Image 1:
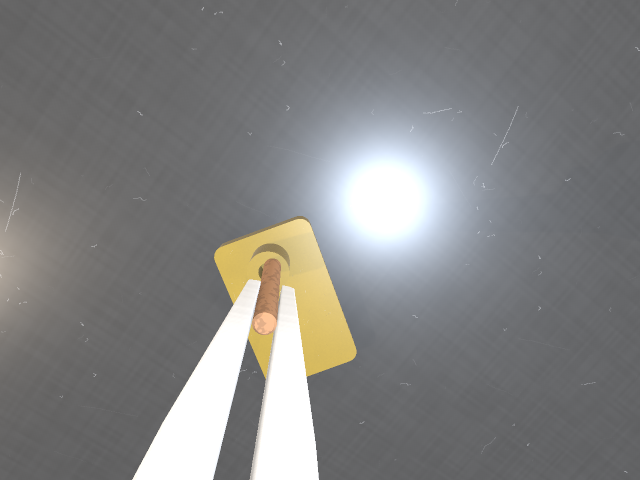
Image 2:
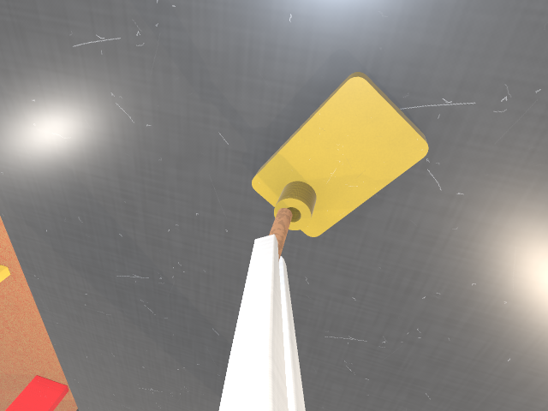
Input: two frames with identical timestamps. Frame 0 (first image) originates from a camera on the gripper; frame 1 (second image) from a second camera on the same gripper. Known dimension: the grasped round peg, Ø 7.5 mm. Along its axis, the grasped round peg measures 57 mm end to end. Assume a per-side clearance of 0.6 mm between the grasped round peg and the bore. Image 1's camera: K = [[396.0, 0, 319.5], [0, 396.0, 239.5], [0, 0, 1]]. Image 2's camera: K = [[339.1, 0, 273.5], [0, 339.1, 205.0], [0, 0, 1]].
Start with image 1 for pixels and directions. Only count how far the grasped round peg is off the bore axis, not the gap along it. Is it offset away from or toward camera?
Toward

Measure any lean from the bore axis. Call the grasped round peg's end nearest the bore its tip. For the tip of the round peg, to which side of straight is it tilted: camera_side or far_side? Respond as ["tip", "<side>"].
["tip", "camera_side"]

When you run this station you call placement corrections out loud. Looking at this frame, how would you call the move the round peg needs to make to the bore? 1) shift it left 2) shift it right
1

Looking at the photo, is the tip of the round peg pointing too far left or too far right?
It's pointing too far left.

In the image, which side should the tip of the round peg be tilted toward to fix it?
Right

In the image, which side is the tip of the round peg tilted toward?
Left
